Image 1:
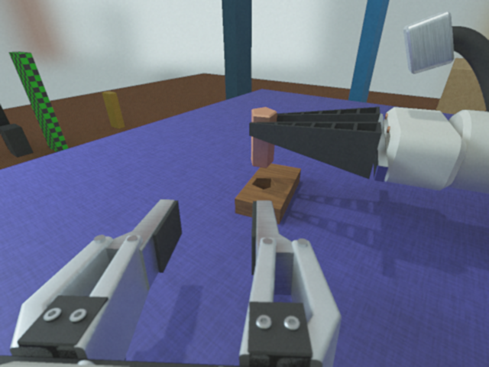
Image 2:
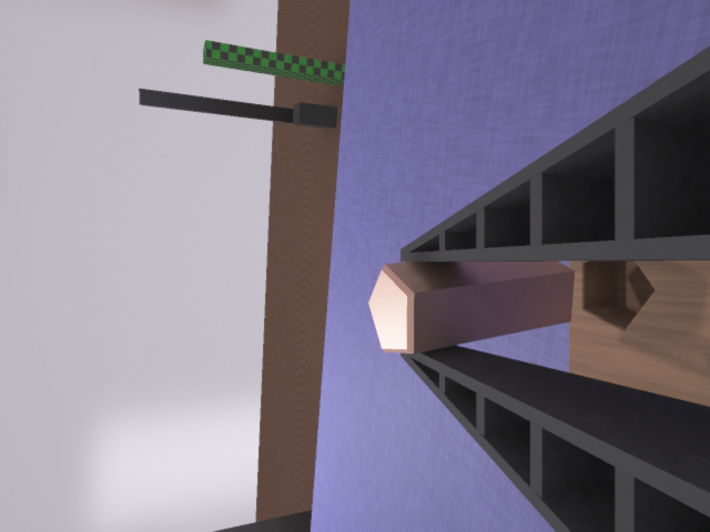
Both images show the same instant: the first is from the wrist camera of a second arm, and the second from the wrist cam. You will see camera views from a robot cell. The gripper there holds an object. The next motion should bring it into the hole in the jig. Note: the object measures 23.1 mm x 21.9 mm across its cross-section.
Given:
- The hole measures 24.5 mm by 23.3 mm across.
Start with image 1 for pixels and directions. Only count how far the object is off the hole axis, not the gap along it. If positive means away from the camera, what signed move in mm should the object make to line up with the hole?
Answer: -1.0 mm
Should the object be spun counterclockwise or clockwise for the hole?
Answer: Clockwise
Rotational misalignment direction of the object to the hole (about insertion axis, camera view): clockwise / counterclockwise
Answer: counterclockwise
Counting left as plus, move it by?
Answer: -3.1 mm
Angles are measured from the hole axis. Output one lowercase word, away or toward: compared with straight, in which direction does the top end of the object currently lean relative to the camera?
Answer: toward
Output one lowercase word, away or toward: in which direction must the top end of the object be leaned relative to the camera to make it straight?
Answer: away
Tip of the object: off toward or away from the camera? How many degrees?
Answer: Away, 6°
